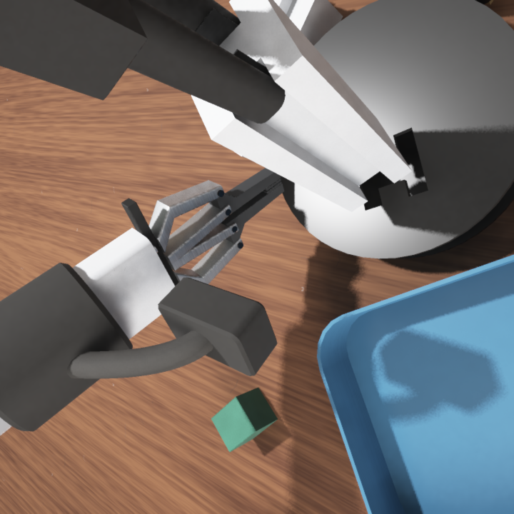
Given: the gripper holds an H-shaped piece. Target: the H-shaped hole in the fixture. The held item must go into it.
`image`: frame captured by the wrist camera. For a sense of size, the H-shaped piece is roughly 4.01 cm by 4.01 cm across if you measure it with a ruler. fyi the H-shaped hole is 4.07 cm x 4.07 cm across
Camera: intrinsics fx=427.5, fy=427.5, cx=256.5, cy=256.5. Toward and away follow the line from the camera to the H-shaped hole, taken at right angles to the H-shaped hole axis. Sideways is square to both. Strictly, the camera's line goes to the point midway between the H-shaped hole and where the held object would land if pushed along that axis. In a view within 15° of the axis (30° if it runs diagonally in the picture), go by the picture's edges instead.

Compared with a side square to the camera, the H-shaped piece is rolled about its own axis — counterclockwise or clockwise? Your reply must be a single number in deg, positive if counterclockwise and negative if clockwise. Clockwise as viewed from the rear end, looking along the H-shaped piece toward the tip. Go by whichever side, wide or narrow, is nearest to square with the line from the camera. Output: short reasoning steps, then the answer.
Across its tip, its midline runs from (336, 185) to (394, 143)
Square to the camera, that would run from (341, 192) to (387, 137)
So it's rolled about 17° clockwise
Answer: -17

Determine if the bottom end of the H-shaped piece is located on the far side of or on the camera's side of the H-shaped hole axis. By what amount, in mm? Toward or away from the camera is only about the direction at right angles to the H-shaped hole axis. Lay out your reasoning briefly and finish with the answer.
Tip at (364, 165), H-shaped hole at (387, 170)
Gap along the axis ≈ 26.8 mm
Pushed straight in, it lands at (380, 172)
Its miss has a component of 5.4 px away from the camera
Scale that way ≈ 1.48 px/mm
Offset = 5.4 / 1.48 = 3.6 mm
Answer: 3.6 mm to the far side

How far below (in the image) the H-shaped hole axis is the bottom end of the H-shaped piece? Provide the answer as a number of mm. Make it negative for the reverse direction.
3.0

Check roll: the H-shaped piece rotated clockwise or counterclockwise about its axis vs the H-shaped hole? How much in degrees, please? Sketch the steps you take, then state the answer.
Across its tip, its midline runs from (336, 185) to (394, 143)
Matched to the H-shaped hole, that would run from (333, 176) to (397, 153)
So it's rolled about 18° counterclockwise
Answer: 18° counterclockwise

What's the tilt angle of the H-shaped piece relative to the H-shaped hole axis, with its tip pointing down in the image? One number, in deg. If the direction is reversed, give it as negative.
6

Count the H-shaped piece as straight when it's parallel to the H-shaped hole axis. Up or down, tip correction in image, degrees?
Up 6°

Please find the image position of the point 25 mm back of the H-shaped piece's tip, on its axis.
(347, 152)

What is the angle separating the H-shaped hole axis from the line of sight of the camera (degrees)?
22

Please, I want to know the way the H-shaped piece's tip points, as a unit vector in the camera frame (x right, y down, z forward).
[0.56, 0.11, 0.82]
